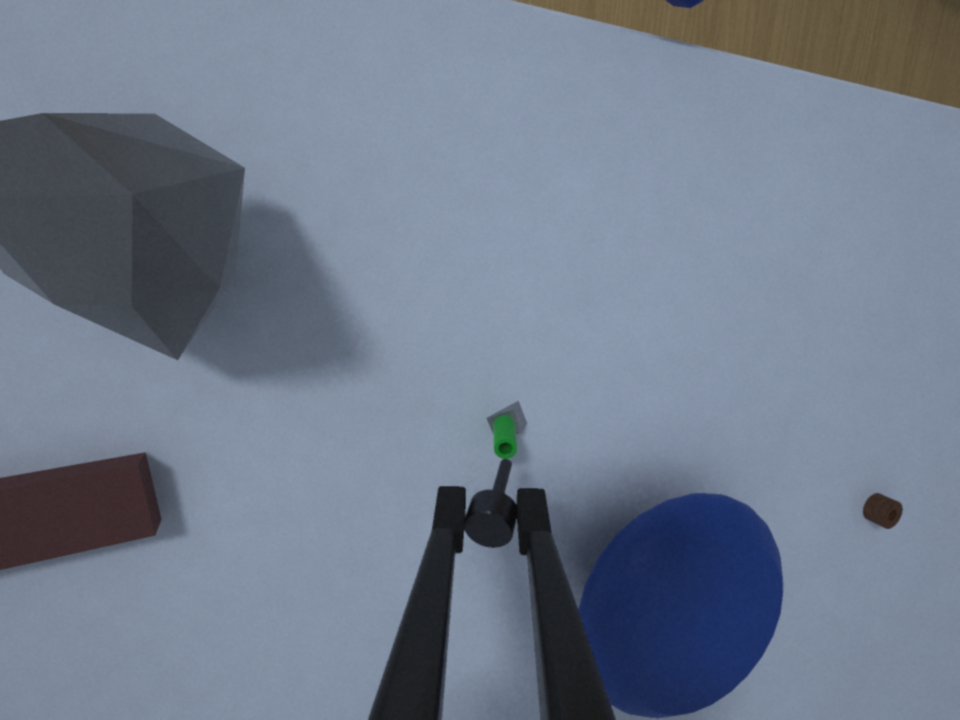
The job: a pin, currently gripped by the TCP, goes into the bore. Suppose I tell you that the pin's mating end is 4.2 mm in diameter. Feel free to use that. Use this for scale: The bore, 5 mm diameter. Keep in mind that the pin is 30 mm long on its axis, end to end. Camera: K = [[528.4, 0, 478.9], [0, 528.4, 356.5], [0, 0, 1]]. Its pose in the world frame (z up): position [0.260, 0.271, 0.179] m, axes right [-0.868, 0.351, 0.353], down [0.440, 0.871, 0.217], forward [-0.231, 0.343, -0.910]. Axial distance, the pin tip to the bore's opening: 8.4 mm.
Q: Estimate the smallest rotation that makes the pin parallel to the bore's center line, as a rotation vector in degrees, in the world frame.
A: [3, -14, -1]
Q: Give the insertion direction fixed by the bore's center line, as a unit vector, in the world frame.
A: [-0.40, 0.00, -0.92]
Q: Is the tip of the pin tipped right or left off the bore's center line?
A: right
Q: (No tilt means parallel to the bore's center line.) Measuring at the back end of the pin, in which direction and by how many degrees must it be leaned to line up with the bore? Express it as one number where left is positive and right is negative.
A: -12°
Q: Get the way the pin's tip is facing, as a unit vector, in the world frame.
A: [-0.60, -0.05, -0.80]
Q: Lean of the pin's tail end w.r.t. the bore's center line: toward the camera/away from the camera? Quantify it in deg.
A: 7° away
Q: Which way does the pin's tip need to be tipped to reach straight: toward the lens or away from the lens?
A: Away from the lens, by 7°.
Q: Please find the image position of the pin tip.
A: (506, 463)
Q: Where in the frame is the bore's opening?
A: (505, 449)
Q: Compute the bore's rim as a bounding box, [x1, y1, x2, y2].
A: [498, 443, 512, 454]
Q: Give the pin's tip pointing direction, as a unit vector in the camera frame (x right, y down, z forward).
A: [0.22, -0.48, 0.85]
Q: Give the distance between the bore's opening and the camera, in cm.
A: 19.2 cm
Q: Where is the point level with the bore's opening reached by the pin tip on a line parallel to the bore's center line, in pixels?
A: (505, 450)
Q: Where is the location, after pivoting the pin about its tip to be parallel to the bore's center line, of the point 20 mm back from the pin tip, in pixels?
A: (507, 500)
